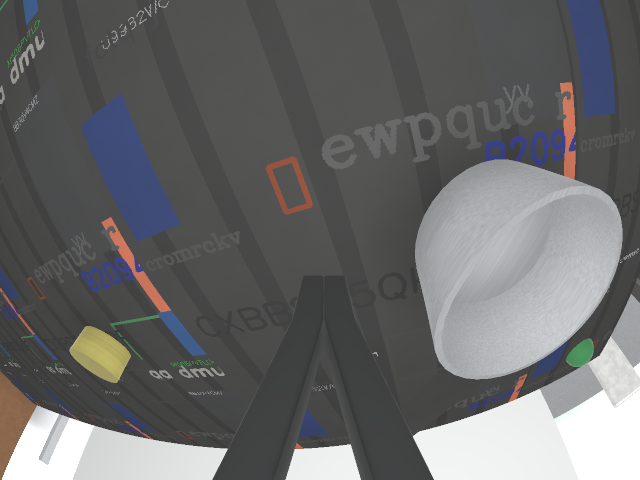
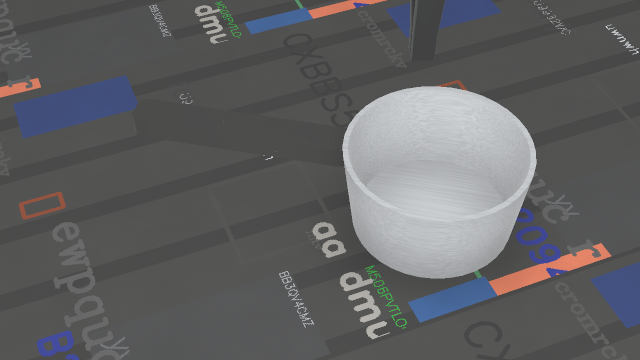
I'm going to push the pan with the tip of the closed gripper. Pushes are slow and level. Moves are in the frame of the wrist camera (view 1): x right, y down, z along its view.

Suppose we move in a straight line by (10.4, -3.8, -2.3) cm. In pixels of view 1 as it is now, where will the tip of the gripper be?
(565, 198)

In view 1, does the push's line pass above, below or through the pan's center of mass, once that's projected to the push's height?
Above it

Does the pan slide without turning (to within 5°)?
No

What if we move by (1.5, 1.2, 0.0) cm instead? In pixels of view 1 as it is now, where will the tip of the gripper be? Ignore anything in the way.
(359, 319)

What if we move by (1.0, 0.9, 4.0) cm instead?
(341, 293)

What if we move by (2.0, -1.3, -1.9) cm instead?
(384, 263)

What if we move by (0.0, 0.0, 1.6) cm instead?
(323, 285)

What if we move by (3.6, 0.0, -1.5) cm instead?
(424, 296)

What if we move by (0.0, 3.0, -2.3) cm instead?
(324, 387)

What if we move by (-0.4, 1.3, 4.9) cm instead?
(315, 297)

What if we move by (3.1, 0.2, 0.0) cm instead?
(398, 294)
